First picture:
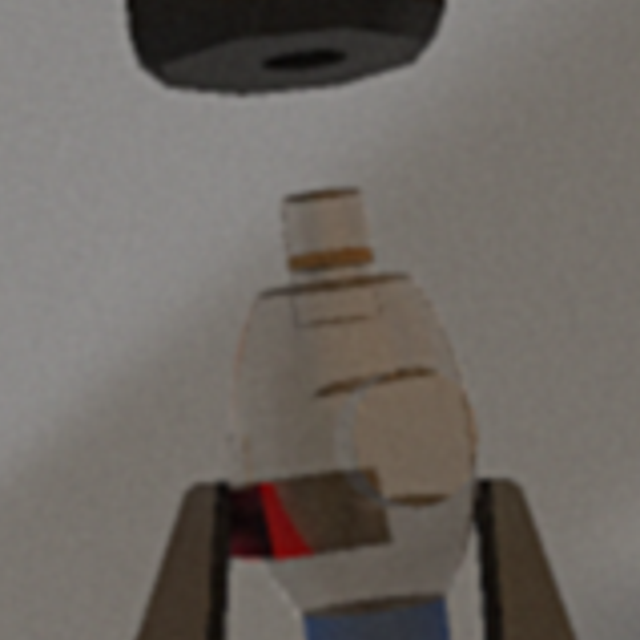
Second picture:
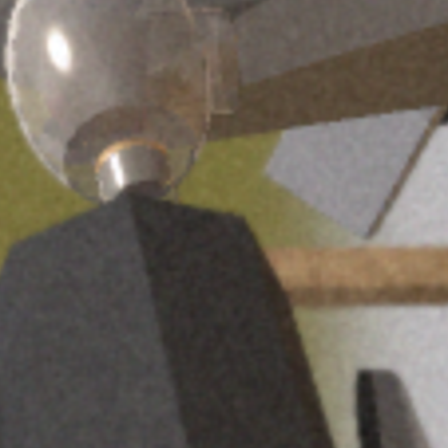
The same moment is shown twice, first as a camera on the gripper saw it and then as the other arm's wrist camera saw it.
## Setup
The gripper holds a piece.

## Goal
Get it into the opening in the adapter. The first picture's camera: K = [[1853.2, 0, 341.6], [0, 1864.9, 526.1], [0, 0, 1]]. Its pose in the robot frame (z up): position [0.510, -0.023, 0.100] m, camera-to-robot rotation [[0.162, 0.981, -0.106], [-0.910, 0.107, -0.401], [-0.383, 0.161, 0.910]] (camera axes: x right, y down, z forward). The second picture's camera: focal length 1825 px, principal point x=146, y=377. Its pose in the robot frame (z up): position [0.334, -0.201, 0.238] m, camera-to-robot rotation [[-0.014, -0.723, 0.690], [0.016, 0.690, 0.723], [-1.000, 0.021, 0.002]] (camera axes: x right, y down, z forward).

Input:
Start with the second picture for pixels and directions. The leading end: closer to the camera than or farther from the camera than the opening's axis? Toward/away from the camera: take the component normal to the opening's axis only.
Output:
Farther
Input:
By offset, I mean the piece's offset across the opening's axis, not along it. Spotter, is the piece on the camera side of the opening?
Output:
No
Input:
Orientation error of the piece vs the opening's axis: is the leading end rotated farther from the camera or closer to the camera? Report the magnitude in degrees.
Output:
Farther, 1.9°
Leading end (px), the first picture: x=321, y=194
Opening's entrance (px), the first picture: x=305, y=60
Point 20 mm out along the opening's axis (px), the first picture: x=330, y=297
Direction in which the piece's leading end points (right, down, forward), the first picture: [-0.13, -0.99, -0.05]
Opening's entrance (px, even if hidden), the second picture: x=145, y=288
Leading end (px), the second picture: x=143, y=207
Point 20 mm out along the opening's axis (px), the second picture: x=113, y=150
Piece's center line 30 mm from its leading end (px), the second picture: x=94, y=19
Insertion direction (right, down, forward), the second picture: [0.16, 0.71, -0.68]
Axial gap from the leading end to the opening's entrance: 11.6 mm
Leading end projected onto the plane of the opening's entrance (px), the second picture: x=163, y=289
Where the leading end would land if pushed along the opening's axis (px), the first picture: x=307, y=55
